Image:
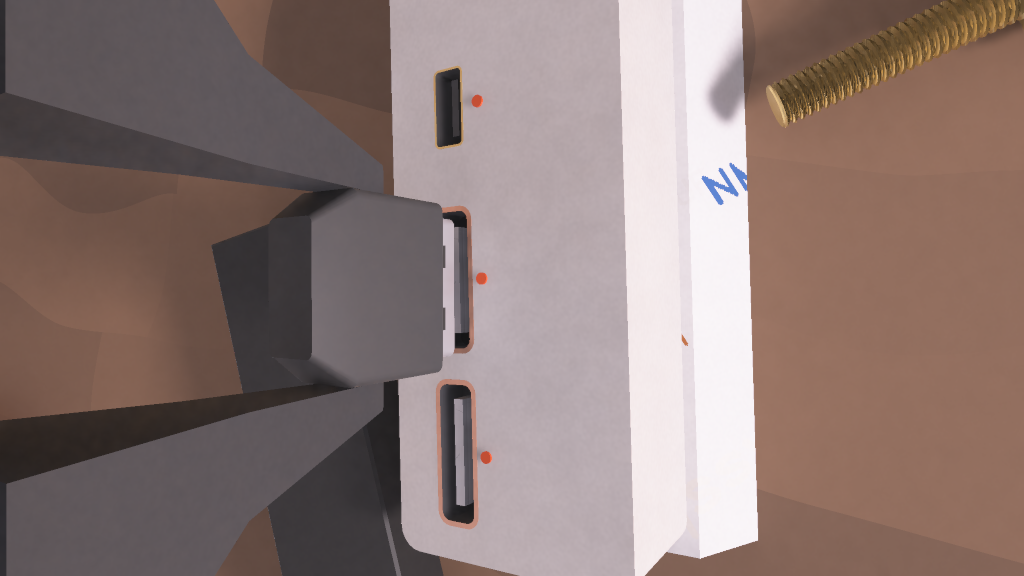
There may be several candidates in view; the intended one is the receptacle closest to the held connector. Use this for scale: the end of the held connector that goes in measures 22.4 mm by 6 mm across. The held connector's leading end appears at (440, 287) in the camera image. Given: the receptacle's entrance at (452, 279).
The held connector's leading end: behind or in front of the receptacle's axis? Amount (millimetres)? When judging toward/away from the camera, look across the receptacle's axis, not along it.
Behind, 0.3 mm
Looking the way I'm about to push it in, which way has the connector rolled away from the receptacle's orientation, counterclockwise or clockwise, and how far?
Clockwise, 1.7°.
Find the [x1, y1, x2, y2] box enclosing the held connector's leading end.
[426, 219, 455, 356]
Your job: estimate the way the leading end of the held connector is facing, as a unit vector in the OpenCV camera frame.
[0.53, 0.00, 0.85]
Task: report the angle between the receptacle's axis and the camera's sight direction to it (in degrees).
36.9°
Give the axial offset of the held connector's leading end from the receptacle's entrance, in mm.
2.8 mm
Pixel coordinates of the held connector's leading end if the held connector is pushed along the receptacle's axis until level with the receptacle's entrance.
(450, 287)
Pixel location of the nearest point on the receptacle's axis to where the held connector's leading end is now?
(442, 279)
